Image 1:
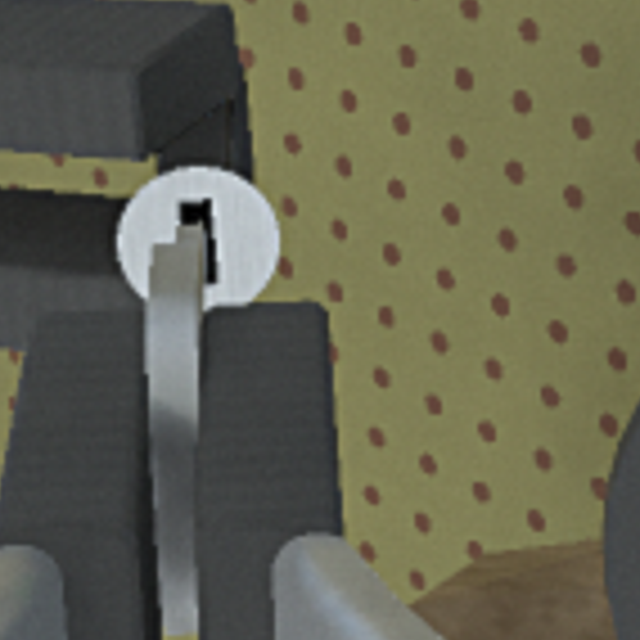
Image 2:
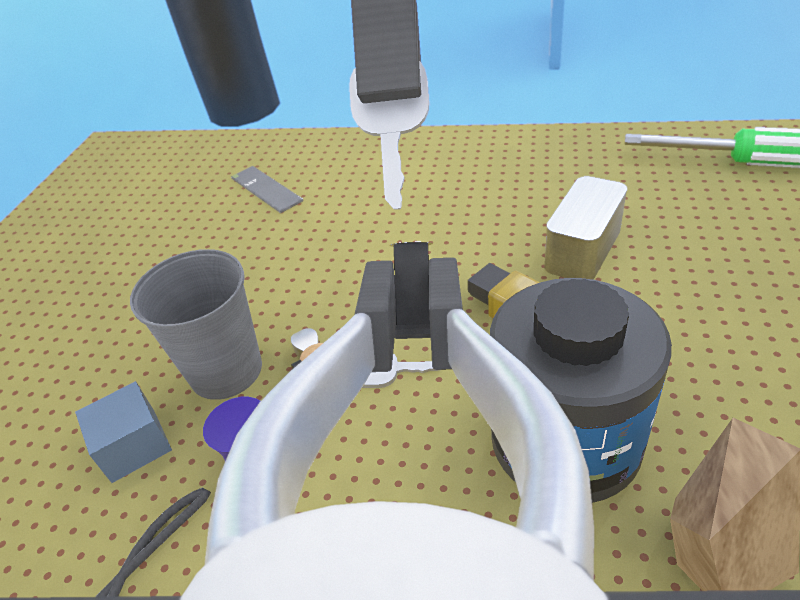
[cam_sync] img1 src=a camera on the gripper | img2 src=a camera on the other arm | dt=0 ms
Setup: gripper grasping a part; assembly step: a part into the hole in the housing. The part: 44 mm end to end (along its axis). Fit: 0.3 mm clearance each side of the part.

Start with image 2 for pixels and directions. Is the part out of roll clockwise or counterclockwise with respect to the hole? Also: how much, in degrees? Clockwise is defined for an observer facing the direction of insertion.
Clockwise, 2.5 deg

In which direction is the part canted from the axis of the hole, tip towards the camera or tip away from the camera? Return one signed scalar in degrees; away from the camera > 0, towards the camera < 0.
-0.1

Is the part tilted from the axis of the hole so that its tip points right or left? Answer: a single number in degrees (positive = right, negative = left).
+1.9

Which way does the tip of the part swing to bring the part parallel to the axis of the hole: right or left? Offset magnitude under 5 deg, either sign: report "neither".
neither
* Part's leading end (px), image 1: (192, 252)
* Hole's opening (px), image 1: (198, 243)
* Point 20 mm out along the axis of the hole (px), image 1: (195, 349)
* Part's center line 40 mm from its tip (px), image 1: (181, 483)
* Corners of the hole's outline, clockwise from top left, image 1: (177, 201), (211, 198), (219, 284), (186, 287)
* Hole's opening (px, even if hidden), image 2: (411, 244)
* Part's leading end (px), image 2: (397, 208)
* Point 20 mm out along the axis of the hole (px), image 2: (408, 175)
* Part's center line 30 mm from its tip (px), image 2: (390, 105)
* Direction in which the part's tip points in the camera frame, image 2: [0.07, 1.00, -0.03]
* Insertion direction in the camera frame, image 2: [0.04, 1.00, -0.02]
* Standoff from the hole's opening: 10.5 mm
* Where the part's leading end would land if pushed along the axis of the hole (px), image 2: (398, 245)
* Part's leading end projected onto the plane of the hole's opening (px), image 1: (194, 200)
